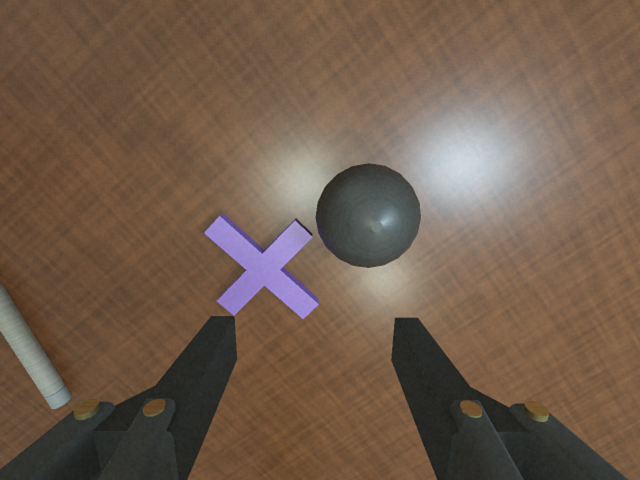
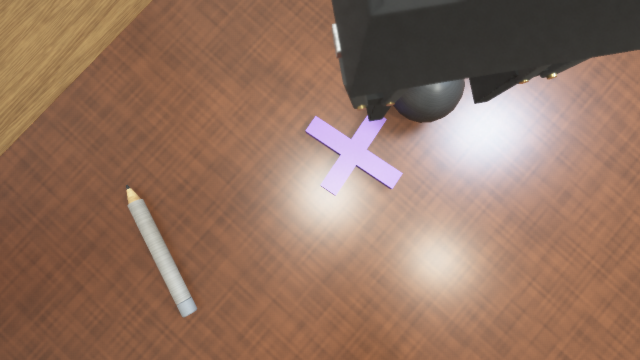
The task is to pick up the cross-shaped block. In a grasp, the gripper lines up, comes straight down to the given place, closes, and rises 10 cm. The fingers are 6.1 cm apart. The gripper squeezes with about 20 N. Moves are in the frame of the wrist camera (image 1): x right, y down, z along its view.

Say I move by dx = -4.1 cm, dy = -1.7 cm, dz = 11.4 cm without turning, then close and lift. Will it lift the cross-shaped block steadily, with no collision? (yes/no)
yes

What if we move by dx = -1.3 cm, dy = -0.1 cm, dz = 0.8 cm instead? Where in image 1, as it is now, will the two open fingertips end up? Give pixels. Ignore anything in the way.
[210, 328] and [357, 330]

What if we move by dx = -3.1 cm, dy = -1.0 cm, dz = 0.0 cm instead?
[156, 311] and [314, 313]
